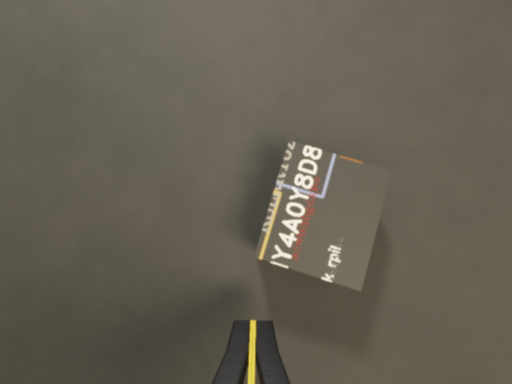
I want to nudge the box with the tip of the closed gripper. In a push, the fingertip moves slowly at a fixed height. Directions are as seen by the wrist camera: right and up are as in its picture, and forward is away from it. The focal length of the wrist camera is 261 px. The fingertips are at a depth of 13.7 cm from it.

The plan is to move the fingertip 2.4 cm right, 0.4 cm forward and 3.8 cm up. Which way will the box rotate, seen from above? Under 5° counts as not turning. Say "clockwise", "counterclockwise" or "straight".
straight
